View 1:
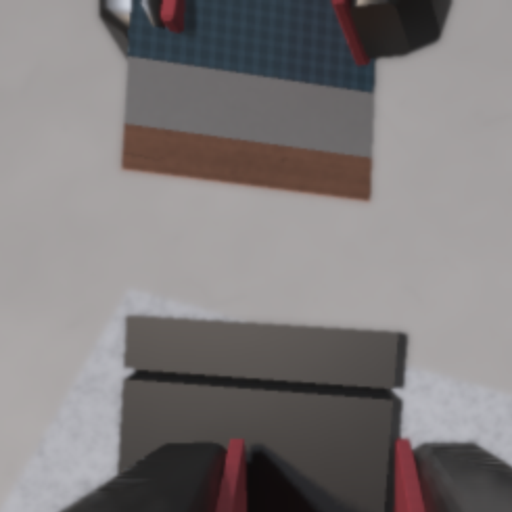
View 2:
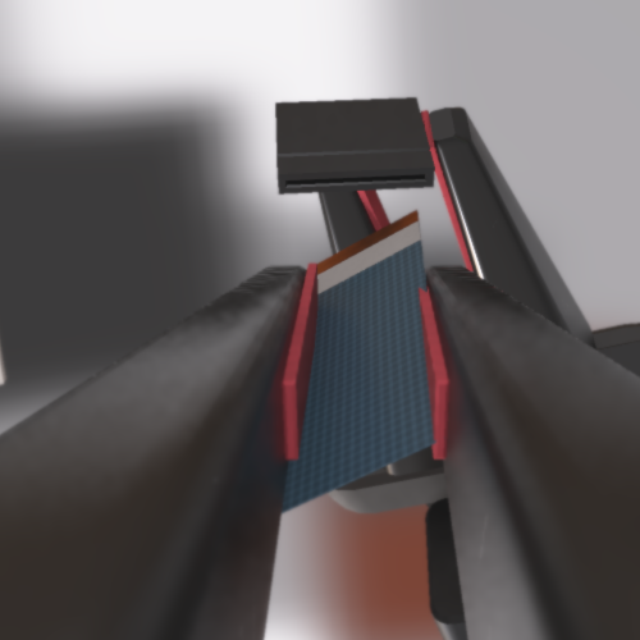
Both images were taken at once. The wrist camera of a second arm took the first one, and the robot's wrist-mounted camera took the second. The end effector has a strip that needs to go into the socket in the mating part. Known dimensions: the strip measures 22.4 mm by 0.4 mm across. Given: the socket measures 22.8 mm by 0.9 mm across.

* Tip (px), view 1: (248, 186)
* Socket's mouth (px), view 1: (265, 323)
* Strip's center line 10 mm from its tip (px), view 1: (254, 76)
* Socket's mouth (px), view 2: (356, 180)
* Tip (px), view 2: (356, 243)
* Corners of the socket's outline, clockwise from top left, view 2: (287, 181), (424, 175), (424, 180), (288, 186)
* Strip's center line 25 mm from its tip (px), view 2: (354, 331)
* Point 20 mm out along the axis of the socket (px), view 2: (367, 258)
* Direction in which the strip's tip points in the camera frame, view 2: [-0.02, -0.54, 0.84]
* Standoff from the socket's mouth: 11.7 mm
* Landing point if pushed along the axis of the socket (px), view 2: (350, 200)
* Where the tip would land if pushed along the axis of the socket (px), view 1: (239, 320)
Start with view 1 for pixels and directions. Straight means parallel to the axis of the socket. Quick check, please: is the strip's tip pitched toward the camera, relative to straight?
Yes
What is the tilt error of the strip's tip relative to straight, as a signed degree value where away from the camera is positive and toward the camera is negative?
-12.0°
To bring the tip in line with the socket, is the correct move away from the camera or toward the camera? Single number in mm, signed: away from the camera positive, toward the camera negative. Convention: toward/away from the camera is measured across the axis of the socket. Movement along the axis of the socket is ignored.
3.2
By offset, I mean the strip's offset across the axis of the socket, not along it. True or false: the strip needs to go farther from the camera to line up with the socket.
True
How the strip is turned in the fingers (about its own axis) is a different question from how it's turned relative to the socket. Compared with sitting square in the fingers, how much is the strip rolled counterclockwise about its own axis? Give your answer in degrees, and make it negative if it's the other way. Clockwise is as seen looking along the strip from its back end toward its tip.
31.5
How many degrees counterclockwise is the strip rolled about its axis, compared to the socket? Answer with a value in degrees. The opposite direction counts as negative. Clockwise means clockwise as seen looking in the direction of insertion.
31.2
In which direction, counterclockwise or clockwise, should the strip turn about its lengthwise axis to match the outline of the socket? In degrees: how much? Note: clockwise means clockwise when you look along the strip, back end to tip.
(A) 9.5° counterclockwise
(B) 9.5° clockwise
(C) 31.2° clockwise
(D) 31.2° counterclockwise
C
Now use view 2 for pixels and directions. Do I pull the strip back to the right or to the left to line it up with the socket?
right
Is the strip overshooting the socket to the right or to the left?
left
